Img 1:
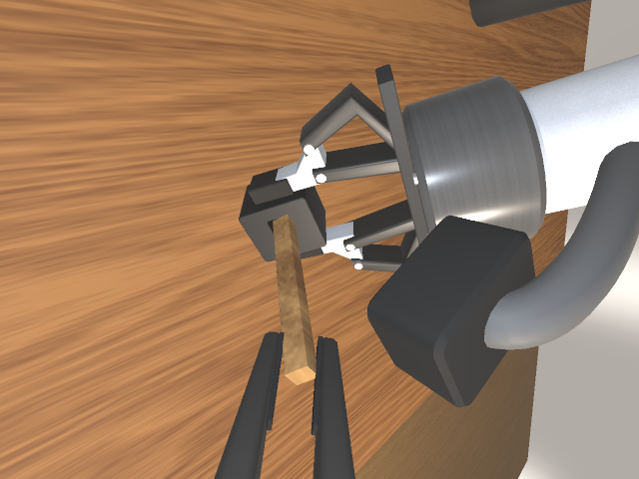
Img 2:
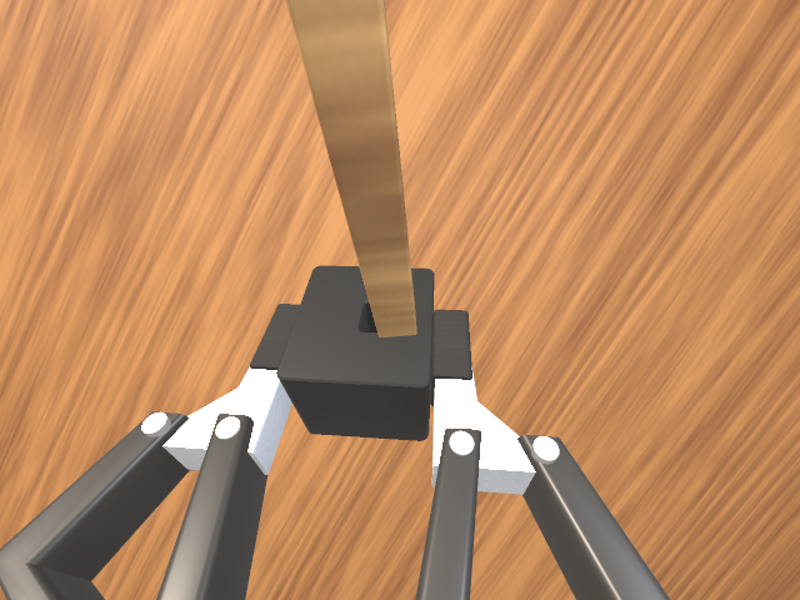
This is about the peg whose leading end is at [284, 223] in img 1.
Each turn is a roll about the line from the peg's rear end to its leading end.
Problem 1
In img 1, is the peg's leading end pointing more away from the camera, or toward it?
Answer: Away
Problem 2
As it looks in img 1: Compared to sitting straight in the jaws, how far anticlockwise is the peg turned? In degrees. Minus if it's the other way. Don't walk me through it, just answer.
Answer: 32
